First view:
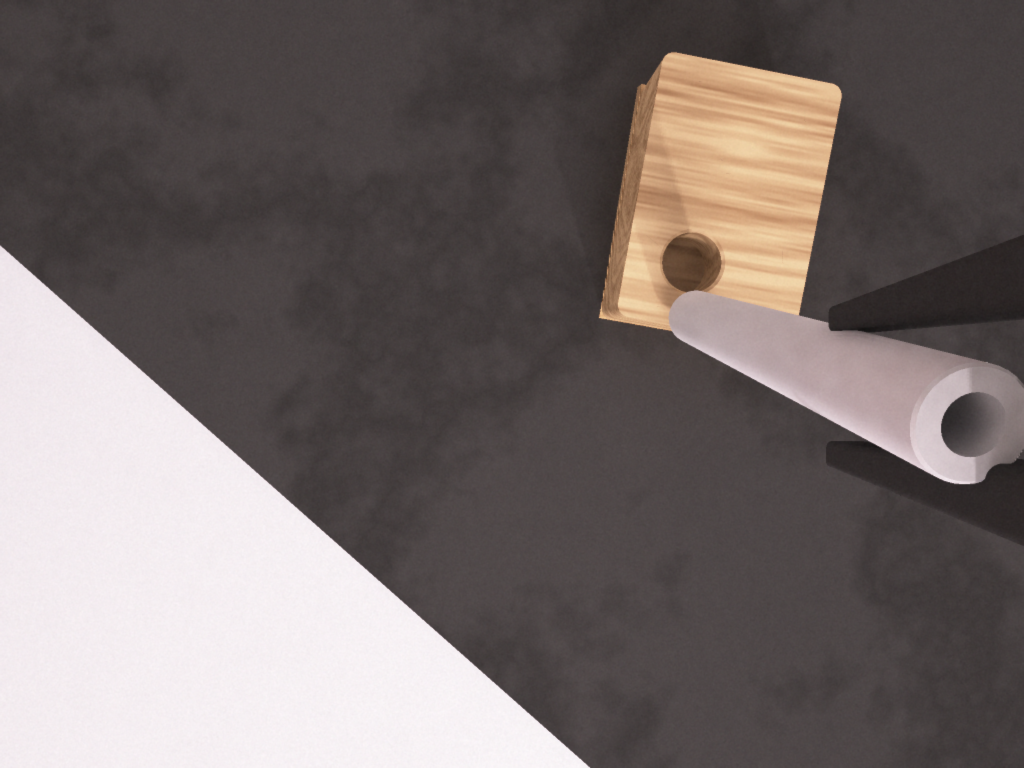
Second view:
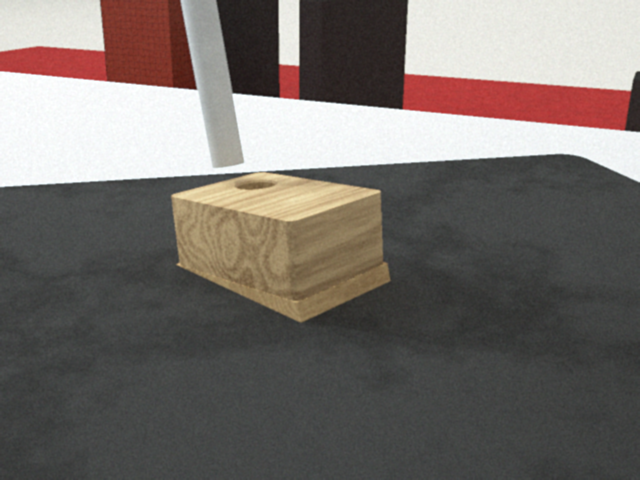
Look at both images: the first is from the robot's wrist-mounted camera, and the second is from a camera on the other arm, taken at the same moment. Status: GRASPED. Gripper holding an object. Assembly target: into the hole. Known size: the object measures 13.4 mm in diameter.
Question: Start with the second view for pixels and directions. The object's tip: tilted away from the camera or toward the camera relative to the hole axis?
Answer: Toward
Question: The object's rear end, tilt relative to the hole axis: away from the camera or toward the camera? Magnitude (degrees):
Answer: 5 deg away
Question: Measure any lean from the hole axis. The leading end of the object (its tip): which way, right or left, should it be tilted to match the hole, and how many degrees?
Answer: Left, 5°
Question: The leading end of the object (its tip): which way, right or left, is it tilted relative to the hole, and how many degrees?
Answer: Right, 5°
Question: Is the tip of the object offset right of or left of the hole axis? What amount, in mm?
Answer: 10.3 mm left
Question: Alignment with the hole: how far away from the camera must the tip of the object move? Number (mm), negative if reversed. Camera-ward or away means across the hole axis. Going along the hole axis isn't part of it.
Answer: -10.2
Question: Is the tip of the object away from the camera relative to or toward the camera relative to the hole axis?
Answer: Away
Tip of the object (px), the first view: [694, 317]
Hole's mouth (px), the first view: [692, 262]
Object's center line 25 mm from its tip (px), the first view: [723, 328]
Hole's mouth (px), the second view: [256, 184]
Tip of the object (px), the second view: [228, 165]
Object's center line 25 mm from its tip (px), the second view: [217, 103]
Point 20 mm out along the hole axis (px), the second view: [251, 134]
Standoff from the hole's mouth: 6.8 mm
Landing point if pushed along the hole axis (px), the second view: [230, 181]
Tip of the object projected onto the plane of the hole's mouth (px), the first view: [688, 317]
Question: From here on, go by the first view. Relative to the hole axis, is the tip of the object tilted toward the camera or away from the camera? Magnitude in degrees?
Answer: 2 deg away
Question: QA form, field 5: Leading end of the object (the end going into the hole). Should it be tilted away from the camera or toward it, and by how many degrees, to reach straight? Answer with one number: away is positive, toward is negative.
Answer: -2°
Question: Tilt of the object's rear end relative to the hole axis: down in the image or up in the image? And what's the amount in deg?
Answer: 7 deg down
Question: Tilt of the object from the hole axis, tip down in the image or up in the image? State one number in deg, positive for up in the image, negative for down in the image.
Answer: 7
